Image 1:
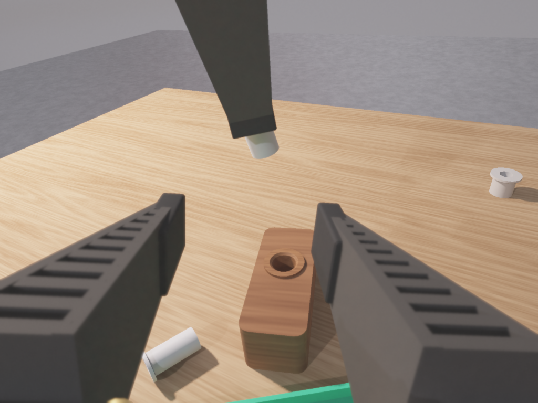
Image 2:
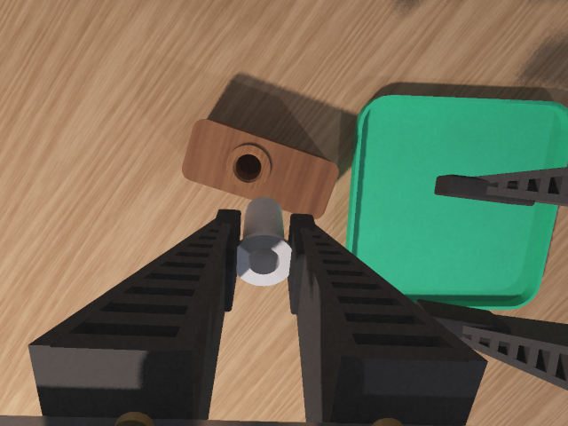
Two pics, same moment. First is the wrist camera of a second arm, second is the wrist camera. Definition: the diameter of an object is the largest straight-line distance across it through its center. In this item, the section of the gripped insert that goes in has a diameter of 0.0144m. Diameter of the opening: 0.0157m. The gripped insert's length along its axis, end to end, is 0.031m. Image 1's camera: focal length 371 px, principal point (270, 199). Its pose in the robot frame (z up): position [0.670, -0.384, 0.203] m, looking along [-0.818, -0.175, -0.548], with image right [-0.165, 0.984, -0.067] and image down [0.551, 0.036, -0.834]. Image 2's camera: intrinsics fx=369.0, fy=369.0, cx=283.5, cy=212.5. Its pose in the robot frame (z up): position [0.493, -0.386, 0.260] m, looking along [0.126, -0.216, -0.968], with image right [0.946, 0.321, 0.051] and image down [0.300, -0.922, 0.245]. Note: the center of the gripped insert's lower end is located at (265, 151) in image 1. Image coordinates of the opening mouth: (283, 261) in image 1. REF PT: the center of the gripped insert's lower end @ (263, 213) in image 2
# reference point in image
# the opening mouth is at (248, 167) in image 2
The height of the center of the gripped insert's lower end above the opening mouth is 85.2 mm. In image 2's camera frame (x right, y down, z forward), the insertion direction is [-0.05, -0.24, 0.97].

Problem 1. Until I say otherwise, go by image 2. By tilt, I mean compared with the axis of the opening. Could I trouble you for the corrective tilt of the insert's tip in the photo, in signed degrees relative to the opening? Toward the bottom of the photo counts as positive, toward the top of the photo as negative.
+14°
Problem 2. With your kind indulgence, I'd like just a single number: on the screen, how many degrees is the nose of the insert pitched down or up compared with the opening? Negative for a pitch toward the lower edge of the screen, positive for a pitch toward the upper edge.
+14°
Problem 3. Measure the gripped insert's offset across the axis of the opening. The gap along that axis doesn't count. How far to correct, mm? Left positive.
9.4 mm
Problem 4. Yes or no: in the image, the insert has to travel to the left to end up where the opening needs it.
Yes
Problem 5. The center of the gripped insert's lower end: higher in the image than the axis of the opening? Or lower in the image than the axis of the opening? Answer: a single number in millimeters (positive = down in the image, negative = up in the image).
7.2
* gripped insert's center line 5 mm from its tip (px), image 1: (262, 142)
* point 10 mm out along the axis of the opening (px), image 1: (283, 250)
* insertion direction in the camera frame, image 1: [0.07, 0.83, 0.55]
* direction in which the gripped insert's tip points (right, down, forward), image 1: [0.31, 0.77, 0.55]
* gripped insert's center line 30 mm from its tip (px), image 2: (263, 258)
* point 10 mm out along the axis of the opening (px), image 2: (247, 169)
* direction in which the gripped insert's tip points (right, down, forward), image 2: [-0.05, -0.48, 0.88]
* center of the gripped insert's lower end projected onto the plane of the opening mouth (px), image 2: (263, 179)
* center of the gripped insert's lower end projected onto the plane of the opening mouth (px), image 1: (275, 273)
